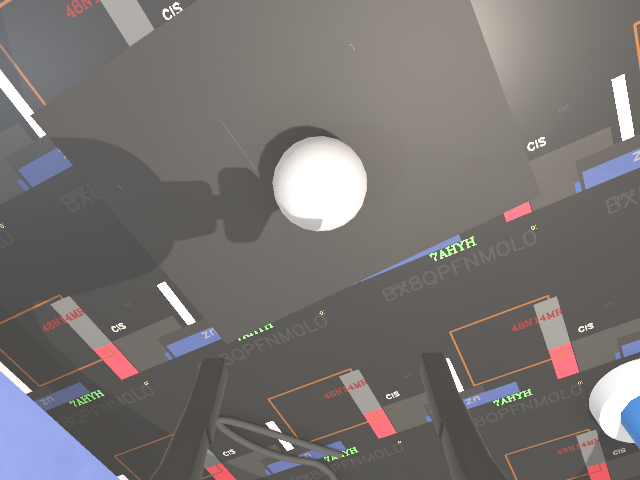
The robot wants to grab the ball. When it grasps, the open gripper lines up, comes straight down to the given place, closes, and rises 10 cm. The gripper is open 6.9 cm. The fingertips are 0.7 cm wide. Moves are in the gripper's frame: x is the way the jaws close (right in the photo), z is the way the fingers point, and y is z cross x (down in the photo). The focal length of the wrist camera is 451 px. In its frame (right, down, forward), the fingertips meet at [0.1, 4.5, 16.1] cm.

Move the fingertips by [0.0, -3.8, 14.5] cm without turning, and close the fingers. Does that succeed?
No

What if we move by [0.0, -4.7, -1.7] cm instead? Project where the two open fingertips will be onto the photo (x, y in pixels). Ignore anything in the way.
[195, 281] and [447, 275]

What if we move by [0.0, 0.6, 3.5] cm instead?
[242, 319] and [402, 316]

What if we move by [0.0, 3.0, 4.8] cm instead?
[251, 342] and [394, 338]
